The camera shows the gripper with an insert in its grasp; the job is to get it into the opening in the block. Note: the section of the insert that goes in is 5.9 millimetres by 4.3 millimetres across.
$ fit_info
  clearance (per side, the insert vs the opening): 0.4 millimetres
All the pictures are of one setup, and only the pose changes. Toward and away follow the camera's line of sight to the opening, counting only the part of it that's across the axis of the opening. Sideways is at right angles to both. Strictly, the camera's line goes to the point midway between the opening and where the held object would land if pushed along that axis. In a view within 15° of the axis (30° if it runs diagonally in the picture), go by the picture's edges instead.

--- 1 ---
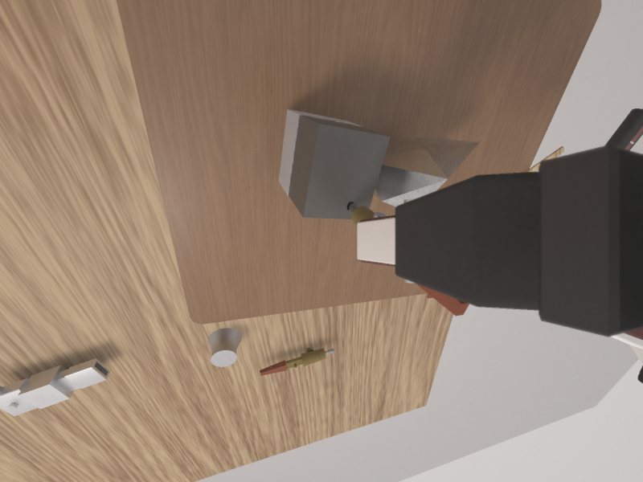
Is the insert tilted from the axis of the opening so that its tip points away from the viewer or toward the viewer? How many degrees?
0°
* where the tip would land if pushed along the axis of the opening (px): (350, 206)

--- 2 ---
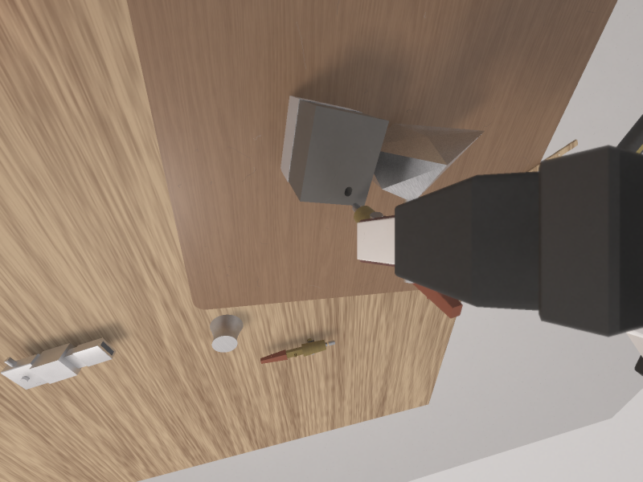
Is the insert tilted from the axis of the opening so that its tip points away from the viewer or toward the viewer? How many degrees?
0°
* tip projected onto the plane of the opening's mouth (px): (351, 202)

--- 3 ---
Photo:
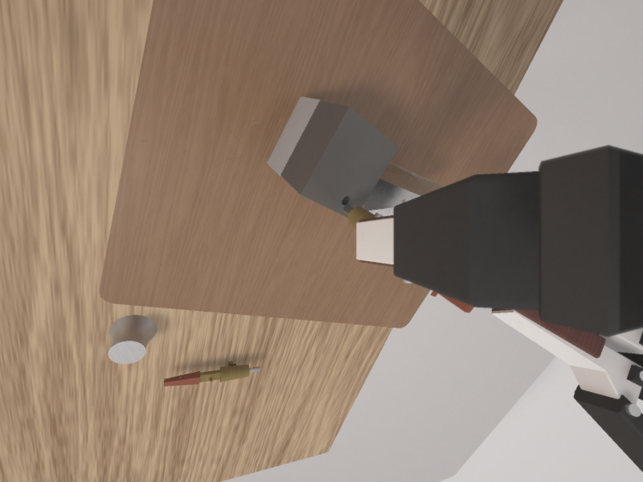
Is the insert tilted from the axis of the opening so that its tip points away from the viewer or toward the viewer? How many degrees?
0°
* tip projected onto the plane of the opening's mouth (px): (343, 205)
